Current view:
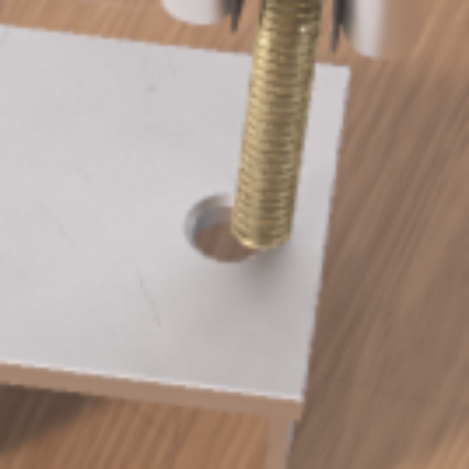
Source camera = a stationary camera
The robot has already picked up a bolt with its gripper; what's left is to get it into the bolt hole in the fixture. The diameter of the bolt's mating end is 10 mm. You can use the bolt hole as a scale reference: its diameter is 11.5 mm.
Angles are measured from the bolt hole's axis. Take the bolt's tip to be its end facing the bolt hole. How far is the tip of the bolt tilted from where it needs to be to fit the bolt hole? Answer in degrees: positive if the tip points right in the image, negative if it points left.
-2°
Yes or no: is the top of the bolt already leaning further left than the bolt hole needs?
no
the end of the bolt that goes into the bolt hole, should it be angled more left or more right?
right
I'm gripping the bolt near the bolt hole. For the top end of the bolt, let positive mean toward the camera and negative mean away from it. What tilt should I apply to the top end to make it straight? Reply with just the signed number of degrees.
9
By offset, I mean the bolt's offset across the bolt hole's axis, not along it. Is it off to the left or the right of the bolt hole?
right
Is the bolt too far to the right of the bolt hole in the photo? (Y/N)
Y
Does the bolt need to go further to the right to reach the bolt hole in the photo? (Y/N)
N
